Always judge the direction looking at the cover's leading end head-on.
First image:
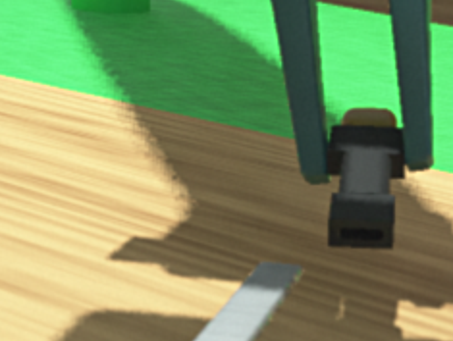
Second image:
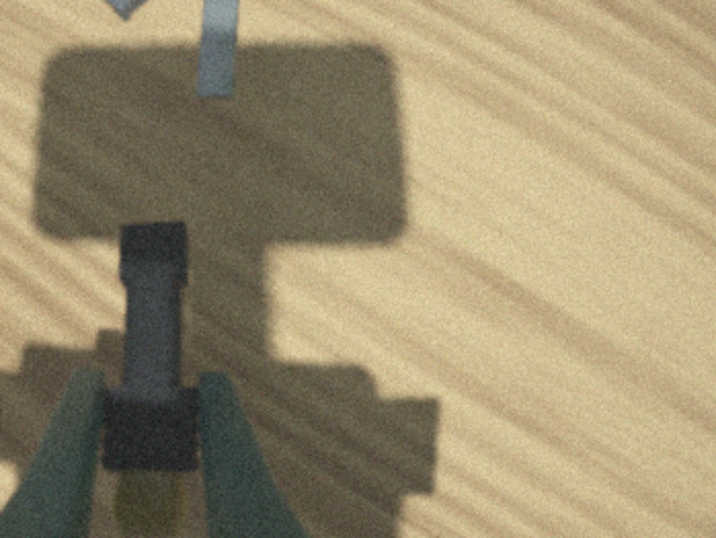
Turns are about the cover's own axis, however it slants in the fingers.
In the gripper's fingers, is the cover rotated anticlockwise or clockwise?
Clockwise
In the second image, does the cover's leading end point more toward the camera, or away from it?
Away
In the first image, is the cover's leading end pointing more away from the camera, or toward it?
Toward
